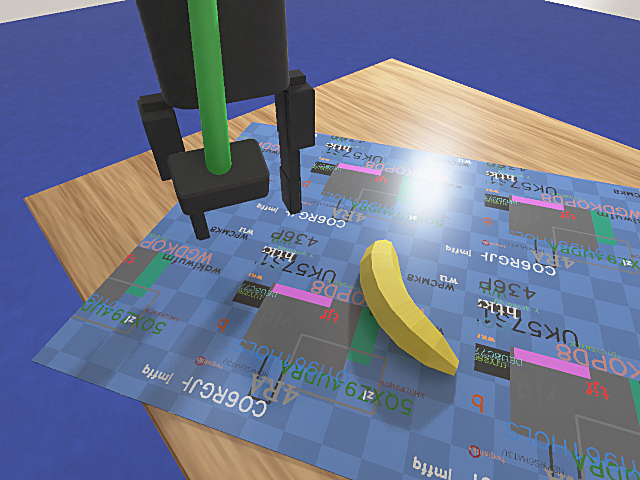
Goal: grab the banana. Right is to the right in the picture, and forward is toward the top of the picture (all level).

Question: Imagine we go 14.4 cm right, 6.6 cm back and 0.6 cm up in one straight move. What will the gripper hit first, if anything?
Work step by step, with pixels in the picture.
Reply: Path of the gripper's tip: [248, 217] to [425, 270]
Height above the table: 3.8 cm to 4.3 cm
Nothing is in the way.
Answer: Nothing
